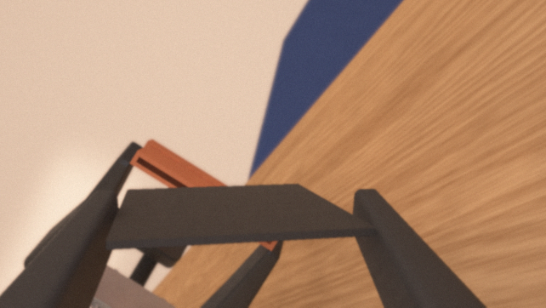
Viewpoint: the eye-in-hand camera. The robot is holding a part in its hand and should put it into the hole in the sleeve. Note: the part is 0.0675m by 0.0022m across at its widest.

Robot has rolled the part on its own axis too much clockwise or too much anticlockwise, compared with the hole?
anticlockwise
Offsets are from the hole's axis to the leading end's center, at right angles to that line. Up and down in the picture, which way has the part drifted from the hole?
Up
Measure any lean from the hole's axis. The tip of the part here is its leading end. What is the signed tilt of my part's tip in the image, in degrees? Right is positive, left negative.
-7.2°
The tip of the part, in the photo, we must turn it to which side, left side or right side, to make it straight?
right
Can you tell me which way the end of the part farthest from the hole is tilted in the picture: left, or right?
Right
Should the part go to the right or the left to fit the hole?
It should go to the left.
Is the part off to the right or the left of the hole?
It's off to the right.
